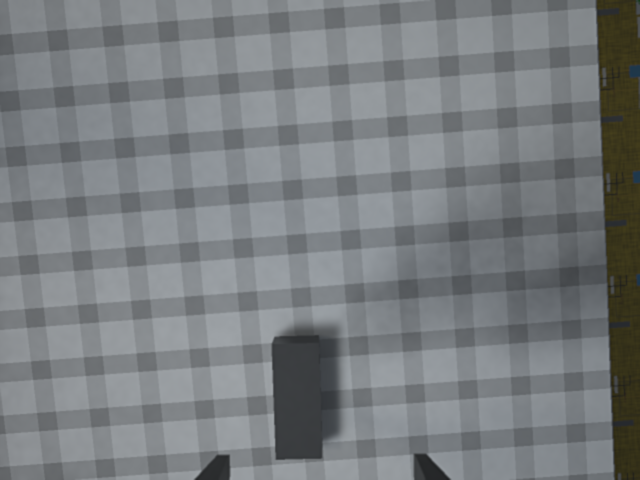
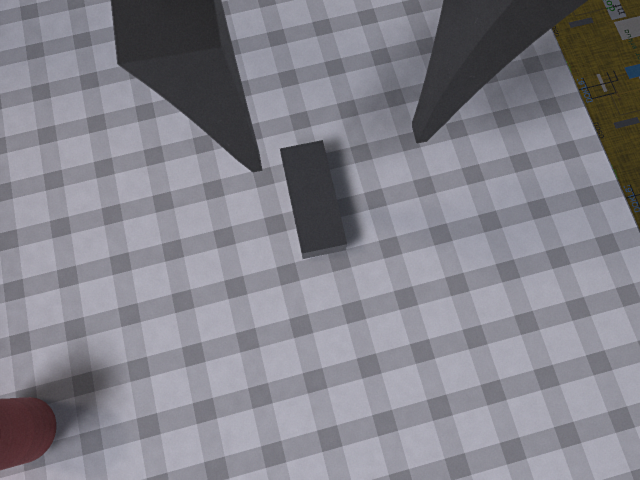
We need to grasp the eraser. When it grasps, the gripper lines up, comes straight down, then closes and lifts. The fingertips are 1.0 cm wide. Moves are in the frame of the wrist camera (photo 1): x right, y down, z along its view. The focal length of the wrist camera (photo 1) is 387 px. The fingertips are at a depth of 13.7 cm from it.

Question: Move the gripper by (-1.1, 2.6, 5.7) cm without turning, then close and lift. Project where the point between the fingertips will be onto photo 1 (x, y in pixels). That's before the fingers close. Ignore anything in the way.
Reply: (299, 451)

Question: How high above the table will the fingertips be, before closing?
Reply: 0.7 cm

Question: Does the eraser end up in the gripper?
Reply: Yes

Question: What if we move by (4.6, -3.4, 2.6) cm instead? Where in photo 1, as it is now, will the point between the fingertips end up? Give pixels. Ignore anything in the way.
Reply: (431, 349)

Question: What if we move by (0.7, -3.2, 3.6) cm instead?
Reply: (337, 345)
